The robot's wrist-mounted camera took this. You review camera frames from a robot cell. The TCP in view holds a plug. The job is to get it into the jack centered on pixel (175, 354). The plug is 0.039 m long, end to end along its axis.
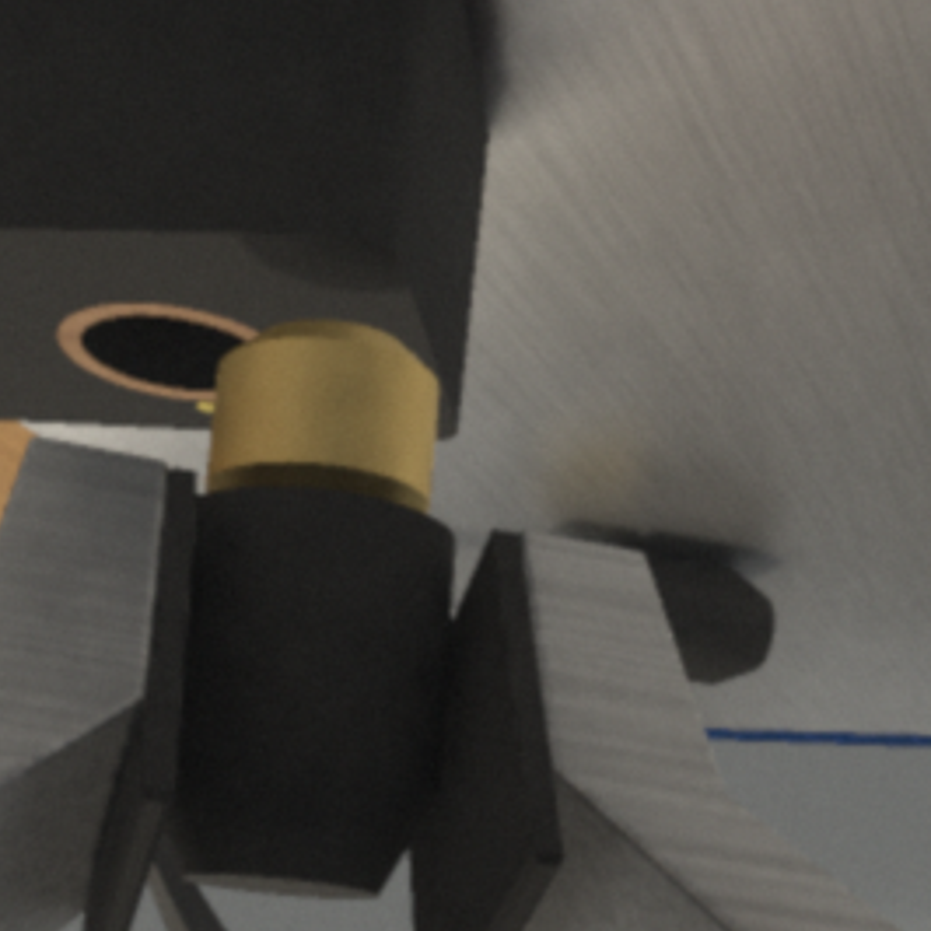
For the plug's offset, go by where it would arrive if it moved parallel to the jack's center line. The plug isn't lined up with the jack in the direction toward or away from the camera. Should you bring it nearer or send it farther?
Farther
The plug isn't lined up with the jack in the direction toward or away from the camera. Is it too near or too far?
Too near
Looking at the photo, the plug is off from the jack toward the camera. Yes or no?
Yes
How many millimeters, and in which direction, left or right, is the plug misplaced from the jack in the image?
12.4 mm, right
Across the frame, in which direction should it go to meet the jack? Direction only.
left
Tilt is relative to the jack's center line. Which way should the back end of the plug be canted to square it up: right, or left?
It should be canted left.
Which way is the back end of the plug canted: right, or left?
It's canted right.
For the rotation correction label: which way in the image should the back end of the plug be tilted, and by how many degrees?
Left, 2°
